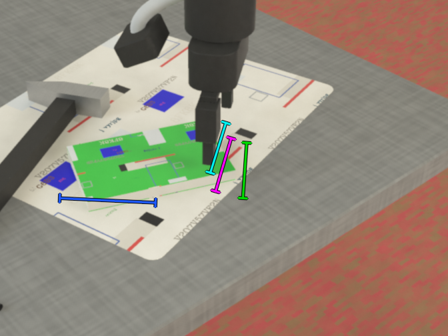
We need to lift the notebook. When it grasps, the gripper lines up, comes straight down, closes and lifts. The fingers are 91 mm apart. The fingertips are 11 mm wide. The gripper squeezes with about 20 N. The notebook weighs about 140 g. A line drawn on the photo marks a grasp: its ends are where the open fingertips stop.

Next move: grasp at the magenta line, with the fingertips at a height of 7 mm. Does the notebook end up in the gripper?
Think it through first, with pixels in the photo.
Open fingertips: [215, 191] and [231, 138]
Way in: clear.
The fingers overlap it by 5 mm from their tips.
They meet a corner or a slope.
That's too steep for friction to hold.
Answer: No.
